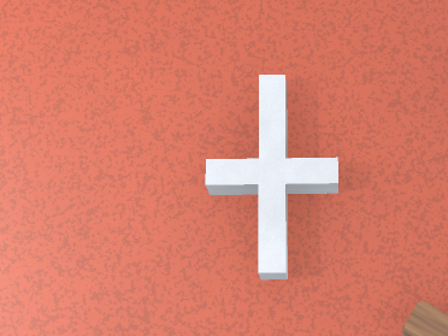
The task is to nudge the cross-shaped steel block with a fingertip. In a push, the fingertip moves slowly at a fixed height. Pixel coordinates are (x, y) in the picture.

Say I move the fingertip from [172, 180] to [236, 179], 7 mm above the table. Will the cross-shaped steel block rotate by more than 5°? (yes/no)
no
